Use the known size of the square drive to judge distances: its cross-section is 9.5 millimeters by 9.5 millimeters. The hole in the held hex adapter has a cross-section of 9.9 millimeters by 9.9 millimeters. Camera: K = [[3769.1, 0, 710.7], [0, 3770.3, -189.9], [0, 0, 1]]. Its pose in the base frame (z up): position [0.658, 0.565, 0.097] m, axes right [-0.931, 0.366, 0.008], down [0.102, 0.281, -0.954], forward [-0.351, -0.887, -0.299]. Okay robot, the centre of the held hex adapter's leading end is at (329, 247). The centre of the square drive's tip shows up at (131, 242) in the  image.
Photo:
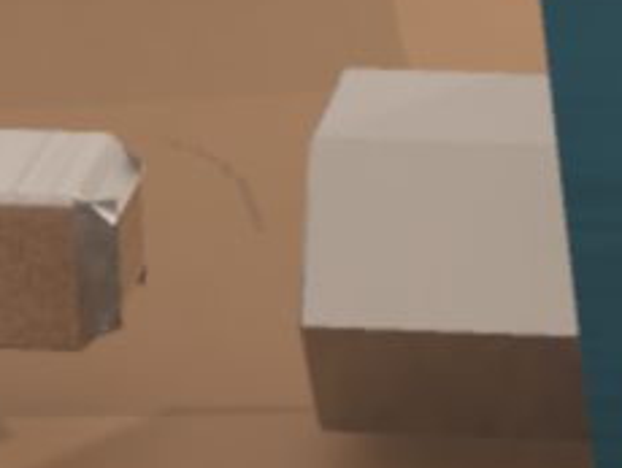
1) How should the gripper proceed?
It's lined up and straight, so guide it straight on.
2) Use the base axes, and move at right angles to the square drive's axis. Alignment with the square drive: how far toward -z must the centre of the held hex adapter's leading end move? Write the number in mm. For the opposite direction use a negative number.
+0.2
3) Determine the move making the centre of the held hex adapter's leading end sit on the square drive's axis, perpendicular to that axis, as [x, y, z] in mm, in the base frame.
[0.0, 0.0, -0.2]
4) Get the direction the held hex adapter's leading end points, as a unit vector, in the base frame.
[0.90, -0.44, 0.00]
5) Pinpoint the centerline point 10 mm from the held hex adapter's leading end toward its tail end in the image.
(509, 254)
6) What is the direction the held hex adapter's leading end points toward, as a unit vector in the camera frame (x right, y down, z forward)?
[-1.00, -0.03, 0.07]
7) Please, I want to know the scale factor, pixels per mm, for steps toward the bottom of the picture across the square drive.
18.2
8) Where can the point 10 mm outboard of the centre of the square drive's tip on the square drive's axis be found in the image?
(309, 250)
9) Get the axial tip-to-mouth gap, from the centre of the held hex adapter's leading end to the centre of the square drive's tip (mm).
11.1 mm
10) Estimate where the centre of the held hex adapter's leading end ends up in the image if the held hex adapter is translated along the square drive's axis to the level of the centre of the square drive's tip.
(131, 240)
